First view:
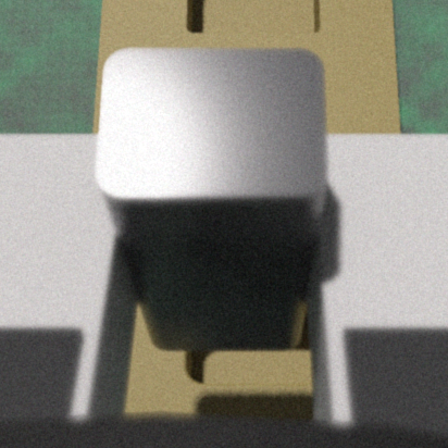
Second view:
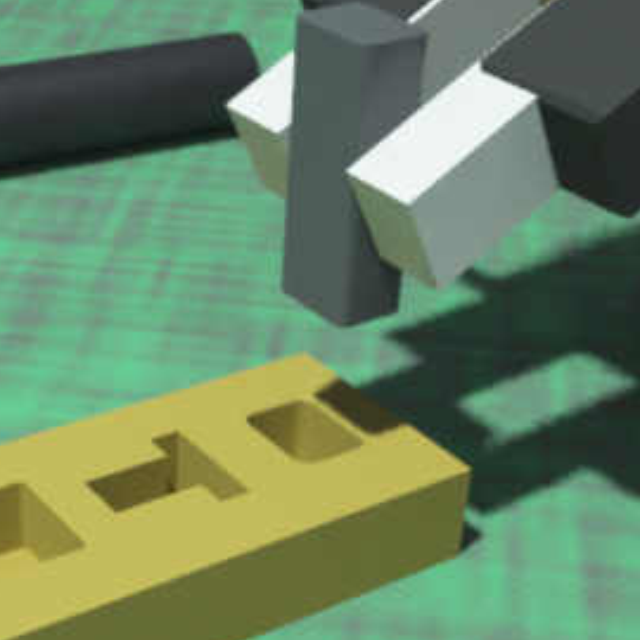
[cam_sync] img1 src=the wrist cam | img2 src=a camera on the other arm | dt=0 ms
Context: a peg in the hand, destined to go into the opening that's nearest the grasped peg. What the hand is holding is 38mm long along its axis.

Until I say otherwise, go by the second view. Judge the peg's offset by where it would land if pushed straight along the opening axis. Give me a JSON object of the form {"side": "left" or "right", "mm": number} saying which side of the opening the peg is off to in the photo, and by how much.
{"side": "right", "mm": 3}
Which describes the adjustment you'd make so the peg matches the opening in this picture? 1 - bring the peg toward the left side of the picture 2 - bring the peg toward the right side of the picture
1
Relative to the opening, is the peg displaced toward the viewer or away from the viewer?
Toward the viewer
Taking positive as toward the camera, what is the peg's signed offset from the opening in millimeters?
+1 mm
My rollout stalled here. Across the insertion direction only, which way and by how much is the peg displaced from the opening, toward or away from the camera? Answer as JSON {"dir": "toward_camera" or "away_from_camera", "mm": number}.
{"dir": "toward_camera", "mm": 1}
